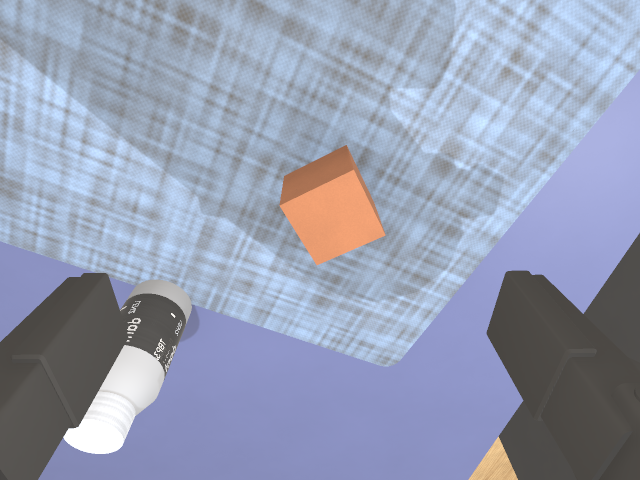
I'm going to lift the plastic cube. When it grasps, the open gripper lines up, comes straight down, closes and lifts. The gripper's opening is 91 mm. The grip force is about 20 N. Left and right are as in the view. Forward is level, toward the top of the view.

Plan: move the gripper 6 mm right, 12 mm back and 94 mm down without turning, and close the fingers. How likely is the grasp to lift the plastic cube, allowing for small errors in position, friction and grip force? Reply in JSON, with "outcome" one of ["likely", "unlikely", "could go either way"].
{"outcome": "unlikely"}

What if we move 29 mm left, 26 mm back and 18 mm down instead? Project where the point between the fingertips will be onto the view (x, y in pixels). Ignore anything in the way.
(220, 330)

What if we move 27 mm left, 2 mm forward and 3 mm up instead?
(194, 308)
